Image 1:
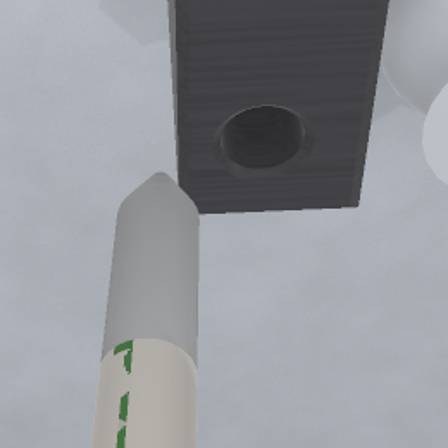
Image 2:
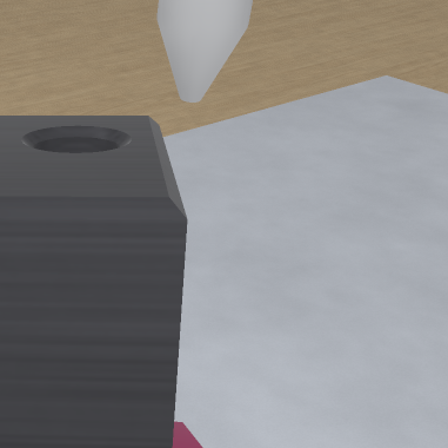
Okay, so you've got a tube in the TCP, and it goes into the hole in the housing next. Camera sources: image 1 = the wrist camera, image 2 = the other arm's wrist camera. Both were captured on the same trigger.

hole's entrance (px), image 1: [263, 144]
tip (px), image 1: [160, 180]
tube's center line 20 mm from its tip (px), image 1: [153, 296]
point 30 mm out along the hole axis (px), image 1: [291, 370]
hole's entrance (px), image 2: [76, 138]
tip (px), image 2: [190, 98]
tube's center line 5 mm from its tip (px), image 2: [198, 47]
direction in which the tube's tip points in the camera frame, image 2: [-0.03, 0.79, 0.61]
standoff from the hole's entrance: 3.7 mm
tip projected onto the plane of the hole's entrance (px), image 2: [188, 136]
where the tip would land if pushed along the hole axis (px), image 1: [159, 156]
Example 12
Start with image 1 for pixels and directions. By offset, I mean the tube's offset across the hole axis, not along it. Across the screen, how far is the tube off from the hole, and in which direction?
11.0 mm to the left
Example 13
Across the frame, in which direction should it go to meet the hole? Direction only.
right
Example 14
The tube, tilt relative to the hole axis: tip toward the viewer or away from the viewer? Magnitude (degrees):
12° away
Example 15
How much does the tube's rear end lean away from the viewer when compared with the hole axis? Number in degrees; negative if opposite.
-12
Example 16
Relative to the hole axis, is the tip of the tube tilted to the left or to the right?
right
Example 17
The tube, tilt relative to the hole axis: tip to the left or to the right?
right
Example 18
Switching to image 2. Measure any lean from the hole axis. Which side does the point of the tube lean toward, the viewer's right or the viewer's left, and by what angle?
The viewer's left, 4°
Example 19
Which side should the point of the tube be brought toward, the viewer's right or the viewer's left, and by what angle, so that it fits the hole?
The viewer's right, 4°
